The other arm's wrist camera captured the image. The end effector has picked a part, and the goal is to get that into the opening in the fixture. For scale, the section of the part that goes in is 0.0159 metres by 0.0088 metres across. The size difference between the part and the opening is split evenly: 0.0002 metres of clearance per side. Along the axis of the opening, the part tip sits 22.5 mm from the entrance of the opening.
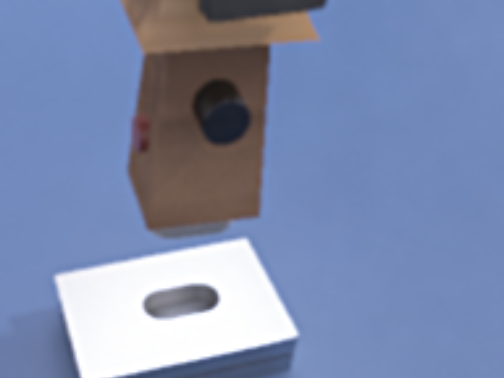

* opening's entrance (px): (181, 301)
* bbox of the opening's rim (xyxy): [141, 281, 221, 321]
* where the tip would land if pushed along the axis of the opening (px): (185, 311)

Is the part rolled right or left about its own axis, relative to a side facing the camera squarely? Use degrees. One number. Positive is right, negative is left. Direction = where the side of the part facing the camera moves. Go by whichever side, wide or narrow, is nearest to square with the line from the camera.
18.7
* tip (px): (188, 220)

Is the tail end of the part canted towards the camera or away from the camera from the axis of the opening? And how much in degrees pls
0.0°

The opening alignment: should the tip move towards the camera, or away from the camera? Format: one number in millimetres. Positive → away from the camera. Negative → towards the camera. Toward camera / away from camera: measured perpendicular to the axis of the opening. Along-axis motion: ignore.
3
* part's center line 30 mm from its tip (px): (206, 51)
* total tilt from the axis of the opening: 2.9°
